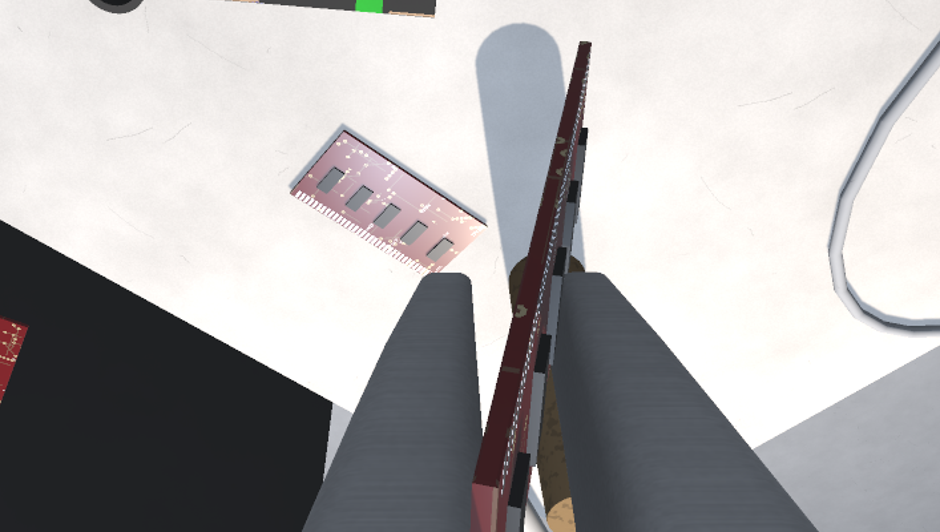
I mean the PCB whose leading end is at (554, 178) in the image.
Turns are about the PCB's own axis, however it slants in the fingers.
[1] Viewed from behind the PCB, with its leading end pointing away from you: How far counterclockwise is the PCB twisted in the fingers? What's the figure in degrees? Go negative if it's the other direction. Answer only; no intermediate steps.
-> +13.7

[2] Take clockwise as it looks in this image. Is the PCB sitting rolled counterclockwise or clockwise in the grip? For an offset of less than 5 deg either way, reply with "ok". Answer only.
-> clockwise
